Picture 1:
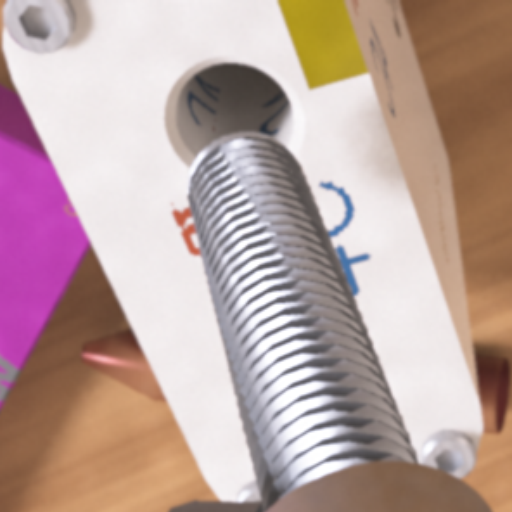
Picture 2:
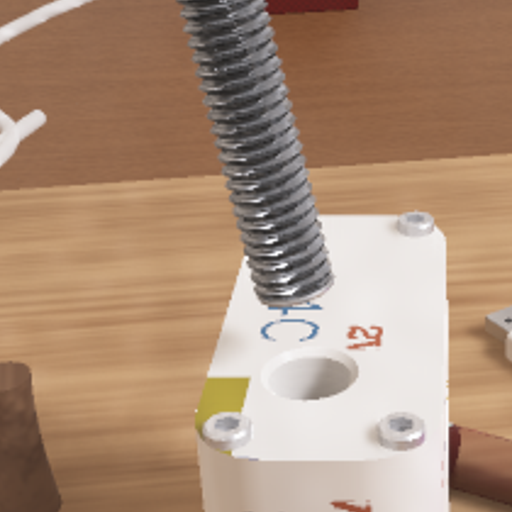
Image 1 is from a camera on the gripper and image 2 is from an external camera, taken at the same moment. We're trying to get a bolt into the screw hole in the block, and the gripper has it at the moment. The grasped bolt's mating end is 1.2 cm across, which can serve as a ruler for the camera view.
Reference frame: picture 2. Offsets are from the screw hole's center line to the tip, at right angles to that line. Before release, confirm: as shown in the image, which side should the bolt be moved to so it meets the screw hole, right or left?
Right
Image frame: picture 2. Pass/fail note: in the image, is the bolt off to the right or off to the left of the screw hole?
Off to the left
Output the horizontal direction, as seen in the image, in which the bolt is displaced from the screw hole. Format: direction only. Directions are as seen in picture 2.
left
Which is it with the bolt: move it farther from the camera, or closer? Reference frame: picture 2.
Move it closer to the camera, 2 mm.
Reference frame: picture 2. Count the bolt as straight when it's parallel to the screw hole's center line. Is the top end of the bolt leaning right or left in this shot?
Left.
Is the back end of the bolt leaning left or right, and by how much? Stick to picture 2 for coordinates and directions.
Left, 10°
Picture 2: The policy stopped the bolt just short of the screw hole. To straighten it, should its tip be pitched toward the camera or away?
Its tip should be pitched away from the camera.
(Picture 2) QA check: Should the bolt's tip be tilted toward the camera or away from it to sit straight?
The tip should be tilted 5° away from the camera.
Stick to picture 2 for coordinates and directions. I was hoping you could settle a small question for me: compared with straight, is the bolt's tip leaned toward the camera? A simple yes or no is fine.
Yes
